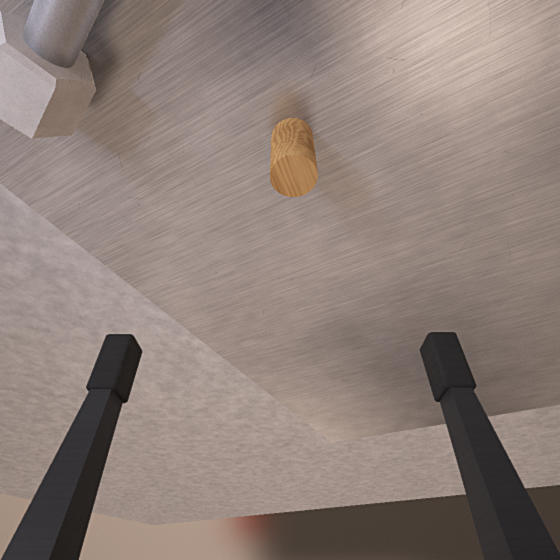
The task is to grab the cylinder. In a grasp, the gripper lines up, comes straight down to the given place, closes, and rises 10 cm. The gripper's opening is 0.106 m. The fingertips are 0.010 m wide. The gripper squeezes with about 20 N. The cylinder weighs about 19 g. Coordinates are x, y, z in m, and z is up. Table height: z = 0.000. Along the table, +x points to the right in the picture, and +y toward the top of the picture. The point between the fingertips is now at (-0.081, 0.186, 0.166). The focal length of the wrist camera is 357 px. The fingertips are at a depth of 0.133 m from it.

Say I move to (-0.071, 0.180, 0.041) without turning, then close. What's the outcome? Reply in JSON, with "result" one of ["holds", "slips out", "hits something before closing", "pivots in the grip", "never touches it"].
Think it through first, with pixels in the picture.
Open fingertips: (212, 176) and (383, 174)
Their height above the table: 0.041 m
Way in: clear.
The fingers overlap it by 0.007 m from their tips.
Width at the pads: 0.028 m
Once gripped, the pads press on it head-on.
Weight: about 19 g
Center of mass: (292, 156), 0.003 m horizontally from the middle of where it's gripped
The pads can hold that.
Answer: {"result": "holds"}
